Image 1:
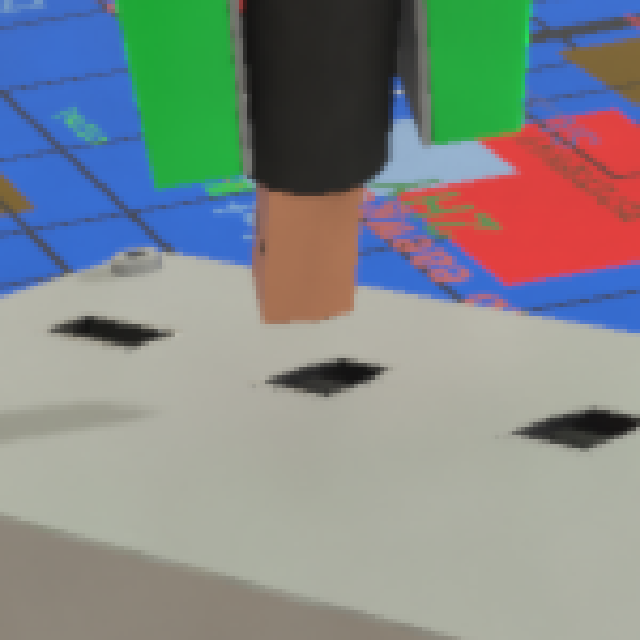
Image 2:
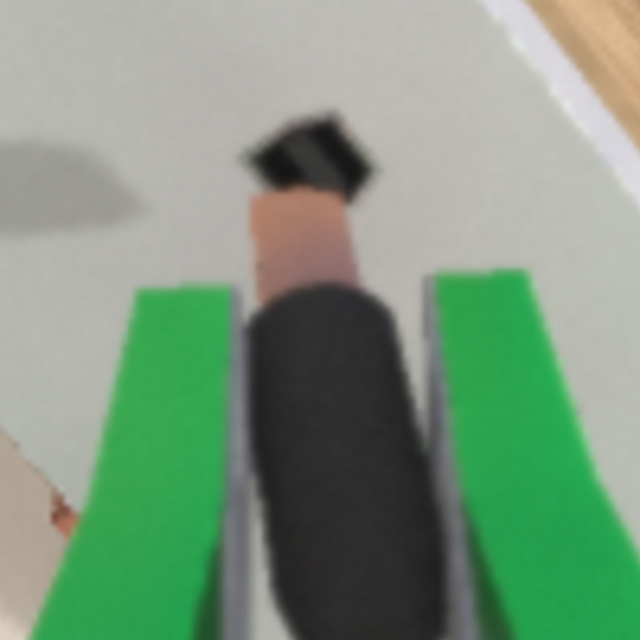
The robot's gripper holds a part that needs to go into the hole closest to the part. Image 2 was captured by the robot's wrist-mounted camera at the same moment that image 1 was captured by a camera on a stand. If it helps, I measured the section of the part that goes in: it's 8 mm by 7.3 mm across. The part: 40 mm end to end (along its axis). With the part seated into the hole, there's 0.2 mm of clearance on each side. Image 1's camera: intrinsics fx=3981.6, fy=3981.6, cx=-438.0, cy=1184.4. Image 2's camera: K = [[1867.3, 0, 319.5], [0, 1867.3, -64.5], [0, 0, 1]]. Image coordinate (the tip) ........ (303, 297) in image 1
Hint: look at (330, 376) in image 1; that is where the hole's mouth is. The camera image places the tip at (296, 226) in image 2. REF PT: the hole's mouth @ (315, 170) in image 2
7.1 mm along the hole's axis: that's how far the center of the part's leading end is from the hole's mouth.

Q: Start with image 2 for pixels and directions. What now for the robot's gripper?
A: Tilt the part's rear end 6.6° left and 16.4° toward the camera, pivoting on its tip. Turn it 34.3° counterclockwise, as seen from its rear end. Shift the part 1.6 mm right and 1.5 mm toward the camera. Then slide it straight in.
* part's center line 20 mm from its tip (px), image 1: (317, 65)
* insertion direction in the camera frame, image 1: [0.17, 0.89, 0.43]
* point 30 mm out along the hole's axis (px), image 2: (322, 357)
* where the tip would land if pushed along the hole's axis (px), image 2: (295, 187)
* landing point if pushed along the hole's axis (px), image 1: (311, 384)

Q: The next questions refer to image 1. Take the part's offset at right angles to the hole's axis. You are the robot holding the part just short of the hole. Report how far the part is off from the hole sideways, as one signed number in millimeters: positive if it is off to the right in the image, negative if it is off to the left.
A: -1.6 mm

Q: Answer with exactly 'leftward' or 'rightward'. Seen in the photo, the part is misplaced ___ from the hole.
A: leftward

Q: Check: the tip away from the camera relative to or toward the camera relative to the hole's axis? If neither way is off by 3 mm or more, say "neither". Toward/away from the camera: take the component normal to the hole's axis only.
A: neither
